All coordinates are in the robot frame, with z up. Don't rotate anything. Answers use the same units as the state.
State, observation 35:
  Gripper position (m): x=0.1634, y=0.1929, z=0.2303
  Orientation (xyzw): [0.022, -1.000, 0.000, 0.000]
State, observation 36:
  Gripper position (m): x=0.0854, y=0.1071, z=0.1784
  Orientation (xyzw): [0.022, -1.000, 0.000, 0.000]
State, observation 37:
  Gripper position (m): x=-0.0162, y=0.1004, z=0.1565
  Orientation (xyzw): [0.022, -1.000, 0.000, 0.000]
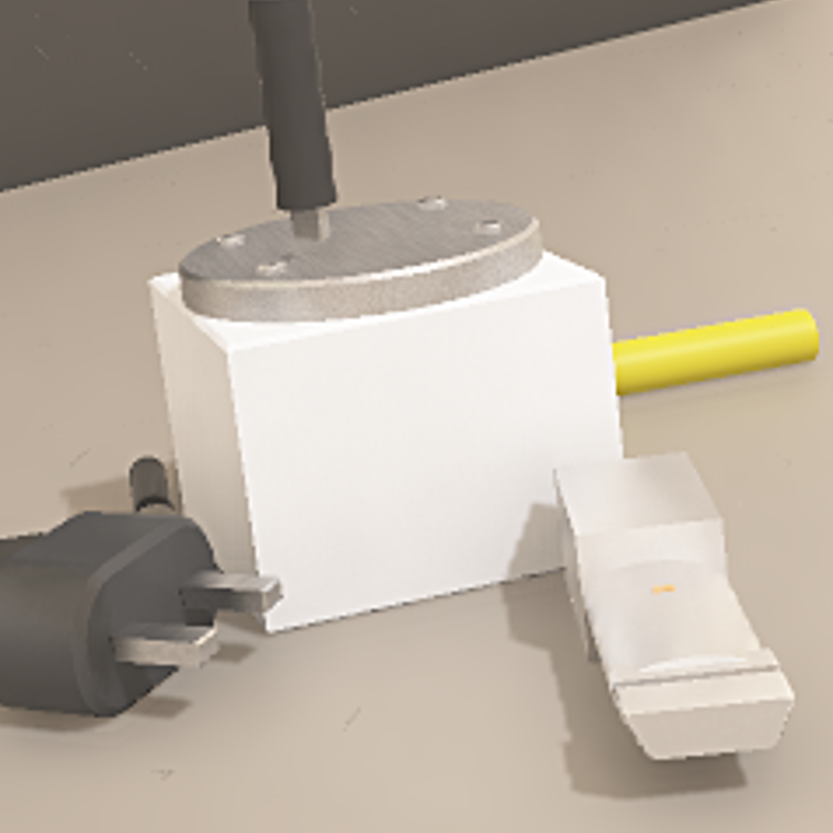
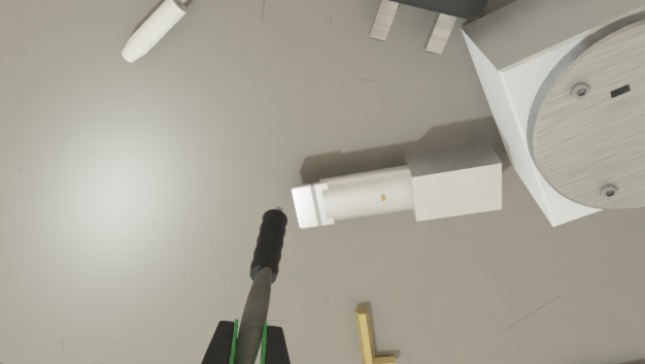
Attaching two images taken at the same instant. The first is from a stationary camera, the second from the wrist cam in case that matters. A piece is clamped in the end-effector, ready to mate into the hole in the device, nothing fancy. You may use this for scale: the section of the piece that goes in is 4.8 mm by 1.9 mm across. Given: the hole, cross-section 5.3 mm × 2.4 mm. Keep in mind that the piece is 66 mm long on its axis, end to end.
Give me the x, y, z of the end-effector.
x=-0.0162, y=0.1004, z=0.1565
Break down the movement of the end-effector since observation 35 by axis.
x=-0.1796, y=-0.0925, z=-0.0738
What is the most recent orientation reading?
[0.022, -1.000, 0.000, 0.000]
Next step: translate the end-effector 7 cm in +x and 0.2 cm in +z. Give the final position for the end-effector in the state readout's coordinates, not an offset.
x=0.0538, y=0.1004, z=0.1585
